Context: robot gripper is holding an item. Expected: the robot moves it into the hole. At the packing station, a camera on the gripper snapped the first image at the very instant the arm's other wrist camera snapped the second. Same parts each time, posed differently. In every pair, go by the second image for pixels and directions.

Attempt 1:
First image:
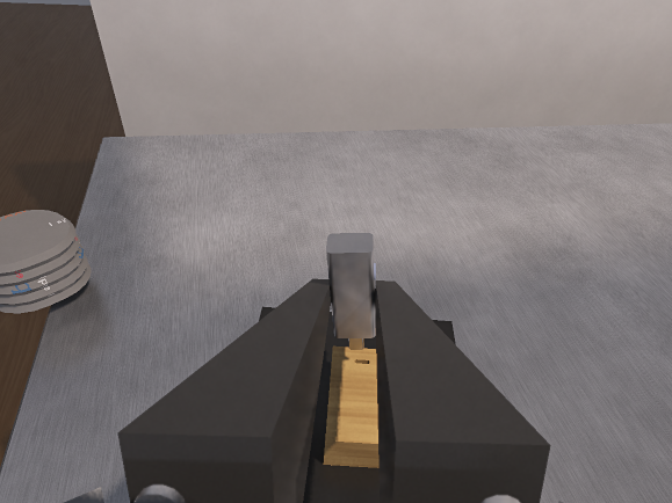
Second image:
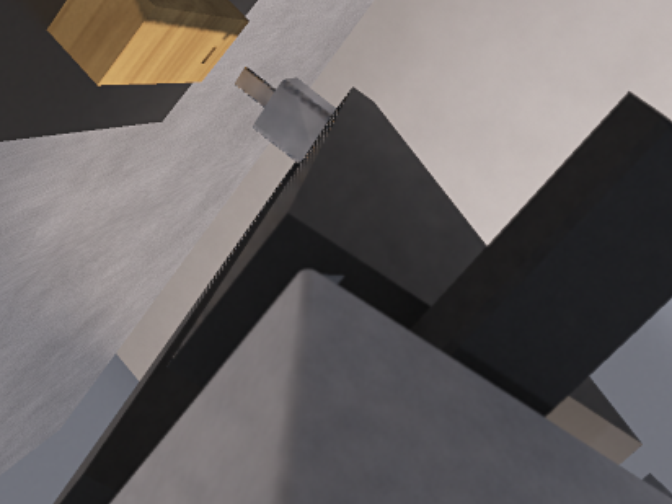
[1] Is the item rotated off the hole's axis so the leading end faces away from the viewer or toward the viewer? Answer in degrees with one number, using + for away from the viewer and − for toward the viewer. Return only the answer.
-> 1
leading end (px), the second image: [240, 75]
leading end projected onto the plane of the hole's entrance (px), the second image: [211, 45]

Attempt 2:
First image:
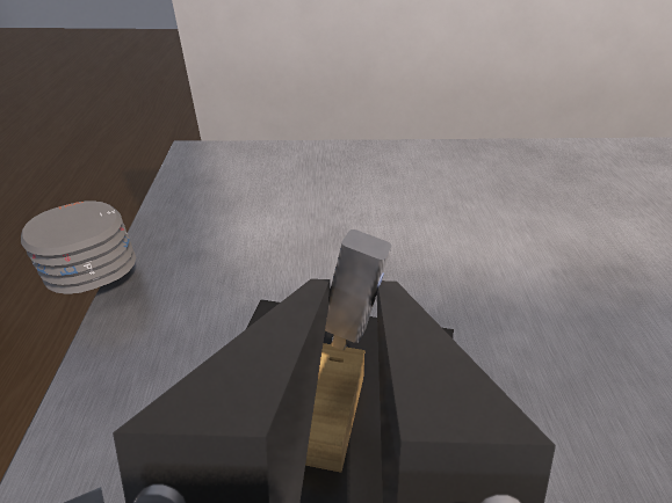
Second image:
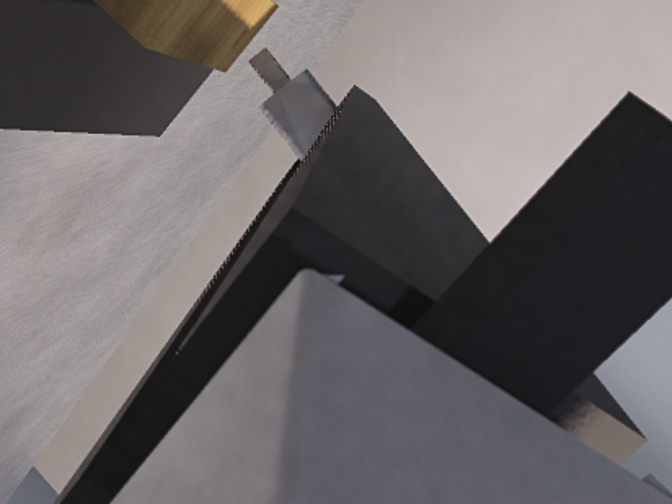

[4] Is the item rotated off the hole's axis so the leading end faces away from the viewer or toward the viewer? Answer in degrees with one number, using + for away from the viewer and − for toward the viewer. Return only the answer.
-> -4
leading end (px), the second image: [257, 54]
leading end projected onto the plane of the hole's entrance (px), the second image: [241, 40]

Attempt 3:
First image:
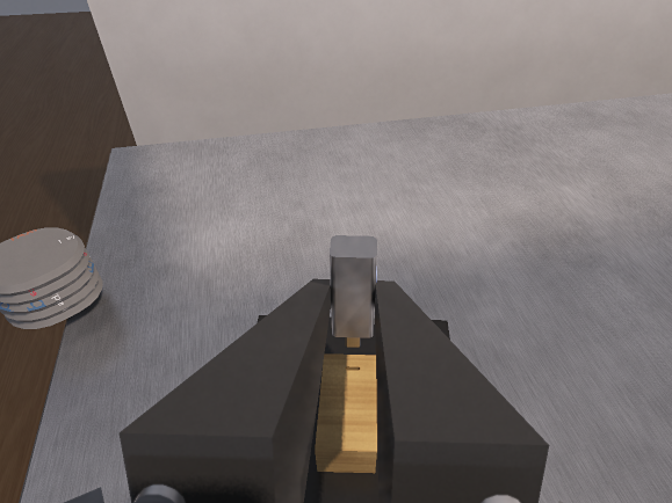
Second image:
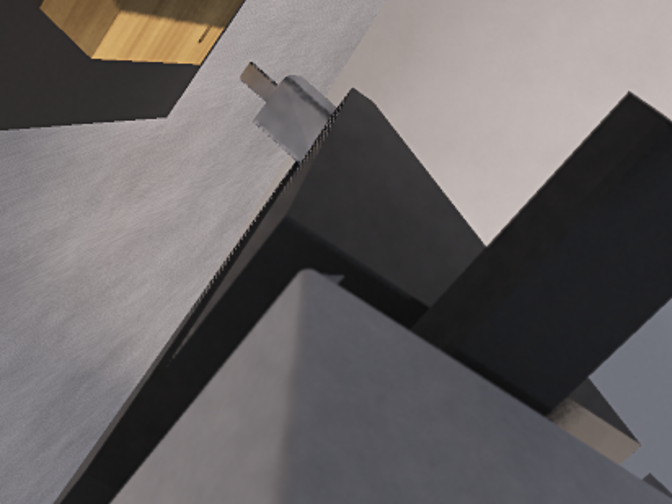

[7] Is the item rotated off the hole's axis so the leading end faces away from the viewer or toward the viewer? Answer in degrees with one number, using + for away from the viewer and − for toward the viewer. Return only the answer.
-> 0
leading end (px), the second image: [245, 70]
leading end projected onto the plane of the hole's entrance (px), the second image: [205, 33]

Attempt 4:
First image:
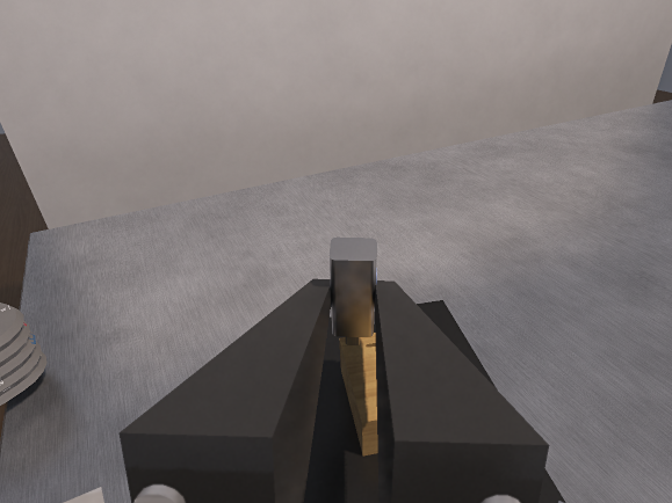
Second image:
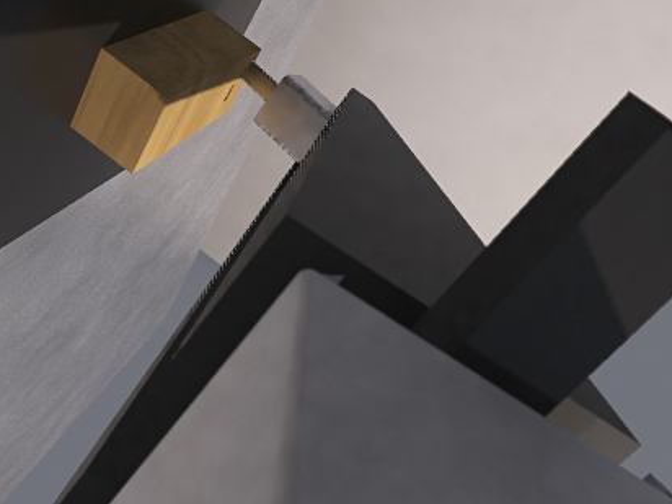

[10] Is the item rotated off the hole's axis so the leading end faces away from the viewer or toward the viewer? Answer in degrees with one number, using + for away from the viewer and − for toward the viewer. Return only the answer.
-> 11
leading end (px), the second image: [247, 69]
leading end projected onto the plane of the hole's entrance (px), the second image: [244, 68]

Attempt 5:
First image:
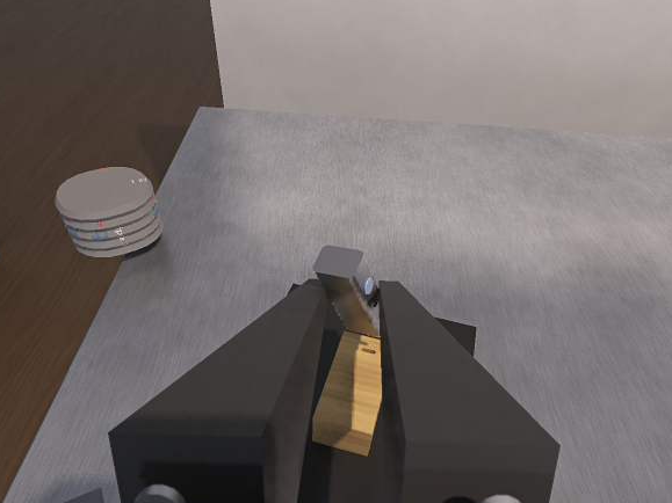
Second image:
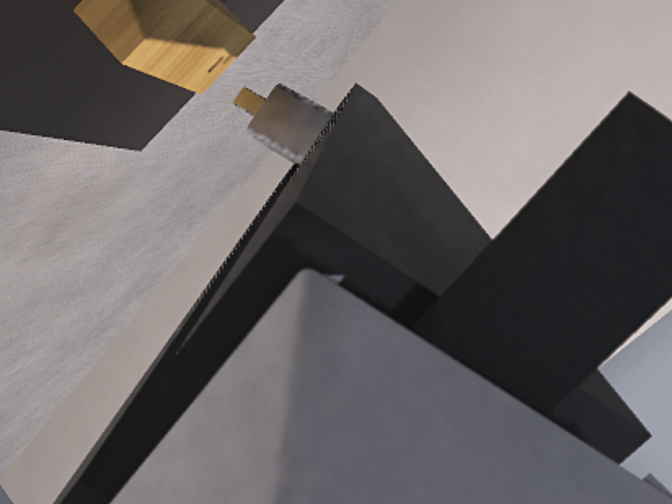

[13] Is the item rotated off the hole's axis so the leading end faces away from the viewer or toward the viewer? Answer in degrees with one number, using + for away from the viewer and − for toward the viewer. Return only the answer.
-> 17
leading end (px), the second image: [239, 95]
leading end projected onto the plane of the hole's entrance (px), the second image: [212, 67]
